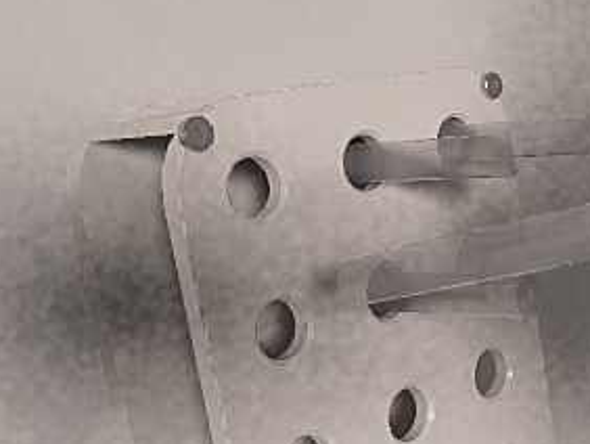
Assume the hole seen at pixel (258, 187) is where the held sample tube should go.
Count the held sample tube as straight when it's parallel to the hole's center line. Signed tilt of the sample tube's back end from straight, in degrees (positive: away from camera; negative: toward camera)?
+5°
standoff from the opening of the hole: 31.7 mm
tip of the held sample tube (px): [352, 282]
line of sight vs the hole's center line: 37 degrees
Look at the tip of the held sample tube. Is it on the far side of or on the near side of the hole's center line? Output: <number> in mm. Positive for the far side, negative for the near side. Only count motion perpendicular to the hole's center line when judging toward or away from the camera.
-6.0
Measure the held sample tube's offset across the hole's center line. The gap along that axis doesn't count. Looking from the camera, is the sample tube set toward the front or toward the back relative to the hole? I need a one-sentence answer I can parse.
It is set toward the front.
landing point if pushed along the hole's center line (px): [231, 278]
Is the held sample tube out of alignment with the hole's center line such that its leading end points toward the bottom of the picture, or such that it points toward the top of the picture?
down
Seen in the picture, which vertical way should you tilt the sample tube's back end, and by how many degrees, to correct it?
Down, 10°
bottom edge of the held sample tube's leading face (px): [355, 304]
